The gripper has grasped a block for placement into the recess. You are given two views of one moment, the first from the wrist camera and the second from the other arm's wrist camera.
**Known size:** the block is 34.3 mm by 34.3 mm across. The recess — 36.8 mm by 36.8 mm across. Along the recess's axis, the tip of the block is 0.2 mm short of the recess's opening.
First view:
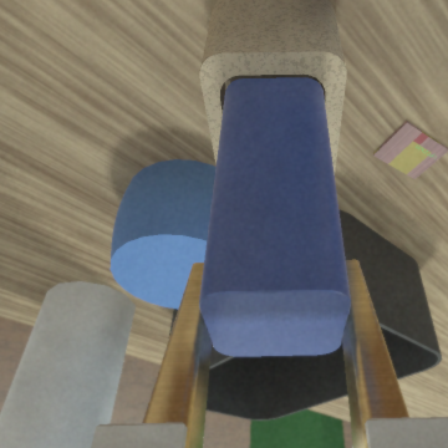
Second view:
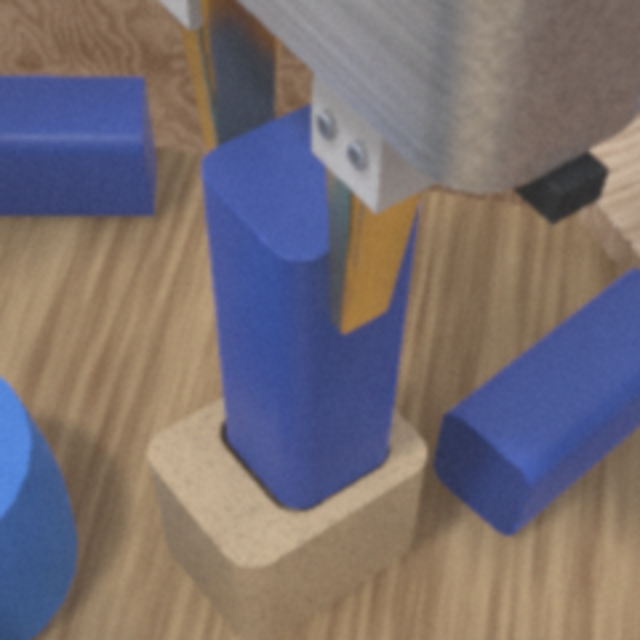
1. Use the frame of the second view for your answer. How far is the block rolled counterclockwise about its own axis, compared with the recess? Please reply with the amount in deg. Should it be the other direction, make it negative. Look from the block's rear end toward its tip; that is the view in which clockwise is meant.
0
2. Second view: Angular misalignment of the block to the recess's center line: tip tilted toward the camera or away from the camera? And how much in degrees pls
0°
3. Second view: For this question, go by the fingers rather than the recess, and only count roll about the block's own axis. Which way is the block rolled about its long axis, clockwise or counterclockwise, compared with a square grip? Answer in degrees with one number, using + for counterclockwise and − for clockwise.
0
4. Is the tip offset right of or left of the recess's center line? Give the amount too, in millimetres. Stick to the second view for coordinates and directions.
0.7 mm right
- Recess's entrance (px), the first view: (273, 122)
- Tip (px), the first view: (275, 122)
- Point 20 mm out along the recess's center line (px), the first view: (273, 158)
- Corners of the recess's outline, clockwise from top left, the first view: (216, 75), (327, 73), (320, 161), (229, 162)
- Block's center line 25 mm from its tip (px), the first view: (275, 167)
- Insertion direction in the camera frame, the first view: [-0.02, -0.81, 0.59]
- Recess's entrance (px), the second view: (305, 440)
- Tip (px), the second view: (307, 440)
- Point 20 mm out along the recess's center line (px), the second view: (305, 391)
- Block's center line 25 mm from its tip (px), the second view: (308, 378)
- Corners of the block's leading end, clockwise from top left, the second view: (216, 428), (320, 369), (398, 453), (293, 518)
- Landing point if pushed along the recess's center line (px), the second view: (307, 441)
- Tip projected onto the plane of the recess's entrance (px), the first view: (275, 121)
